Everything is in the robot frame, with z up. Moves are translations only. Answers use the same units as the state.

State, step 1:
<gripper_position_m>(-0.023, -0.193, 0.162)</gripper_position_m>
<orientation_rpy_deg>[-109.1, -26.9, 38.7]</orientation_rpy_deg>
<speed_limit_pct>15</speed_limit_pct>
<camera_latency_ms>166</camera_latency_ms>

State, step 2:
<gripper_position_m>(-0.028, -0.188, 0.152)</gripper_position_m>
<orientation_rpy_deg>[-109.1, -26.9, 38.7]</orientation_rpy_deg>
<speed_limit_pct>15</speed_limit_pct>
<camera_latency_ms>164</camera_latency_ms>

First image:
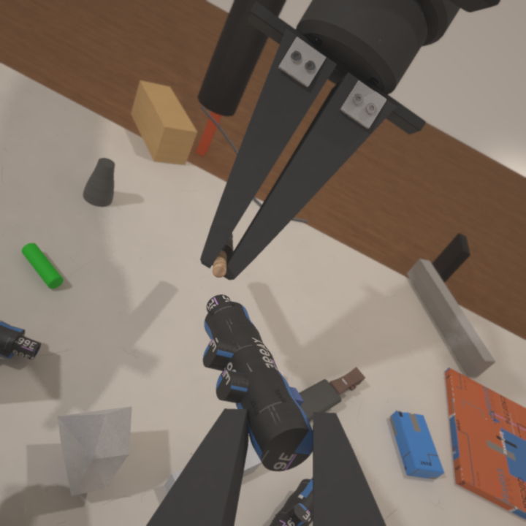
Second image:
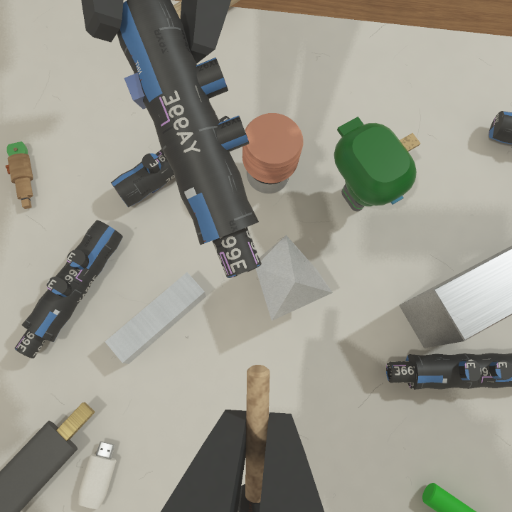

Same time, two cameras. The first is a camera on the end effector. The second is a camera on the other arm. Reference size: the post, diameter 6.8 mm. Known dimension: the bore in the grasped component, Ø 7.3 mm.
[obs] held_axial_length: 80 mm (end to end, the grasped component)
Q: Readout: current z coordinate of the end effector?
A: 0.152

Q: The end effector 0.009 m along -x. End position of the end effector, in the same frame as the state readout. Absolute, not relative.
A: (-0.037, -0.188, 0.152)

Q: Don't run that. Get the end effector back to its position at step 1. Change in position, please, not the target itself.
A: (0.005, -0.005, 0.010)
